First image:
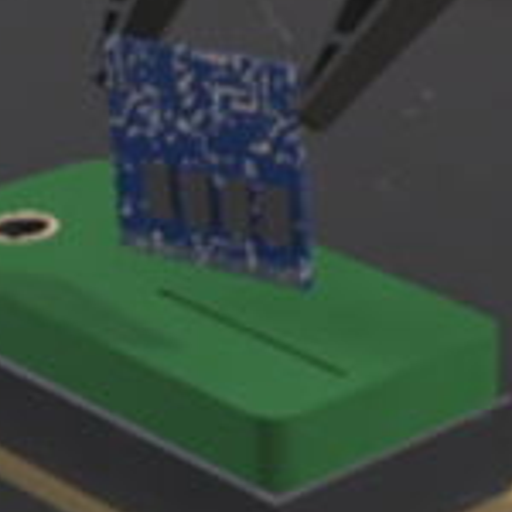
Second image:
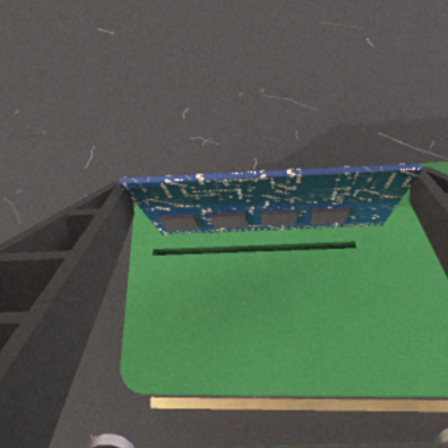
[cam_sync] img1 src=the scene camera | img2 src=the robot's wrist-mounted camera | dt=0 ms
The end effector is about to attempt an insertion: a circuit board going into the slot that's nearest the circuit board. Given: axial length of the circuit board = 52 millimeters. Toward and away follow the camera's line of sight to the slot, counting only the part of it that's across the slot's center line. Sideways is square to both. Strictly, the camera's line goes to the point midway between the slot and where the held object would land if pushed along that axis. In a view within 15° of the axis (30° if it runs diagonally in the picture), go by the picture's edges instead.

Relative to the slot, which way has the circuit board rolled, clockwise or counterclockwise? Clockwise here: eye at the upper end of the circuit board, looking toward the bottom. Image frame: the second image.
Counterclockwise
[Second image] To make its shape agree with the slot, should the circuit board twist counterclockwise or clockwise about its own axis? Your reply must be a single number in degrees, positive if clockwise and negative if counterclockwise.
+2
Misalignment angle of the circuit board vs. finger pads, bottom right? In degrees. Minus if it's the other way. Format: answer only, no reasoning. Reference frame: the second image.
0
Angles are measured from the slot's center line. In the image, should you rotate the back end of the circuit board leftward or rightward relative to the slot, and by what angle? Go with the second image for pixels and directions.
Leftward, 5°
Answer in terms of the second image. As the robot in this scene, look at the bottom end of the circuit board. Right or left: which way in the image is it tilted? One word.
left
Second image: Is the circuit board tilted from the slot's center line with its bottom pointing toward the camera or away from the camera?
Away
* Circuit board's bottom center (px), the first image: x=213, y=267
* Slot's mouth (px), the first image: x=248, y=331
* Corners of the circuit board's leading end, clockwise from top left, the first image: x=123, y=248, x=129, y=246, x=309, y=288, x=303, y=290
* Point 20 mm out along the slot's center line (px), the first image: x=245, y=252
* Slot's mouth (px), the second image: x=251, y=248
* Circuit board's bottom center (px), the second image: x=271, y=228
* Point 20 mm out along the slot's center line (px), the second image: x=239, y=231
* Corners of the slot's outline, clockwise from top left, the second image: x=154, y=249, x=353, y=241, x=354, y=248, x=154, y=255
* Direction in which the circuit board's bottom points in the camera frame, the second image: [0.07, 0.37, 0.93]
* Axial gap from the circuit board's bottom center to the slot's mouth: 14.2 mm
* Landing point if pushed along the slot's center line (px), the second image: x=277, y=240
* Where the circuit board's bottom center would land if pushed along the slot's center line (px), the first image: x=216, y=323
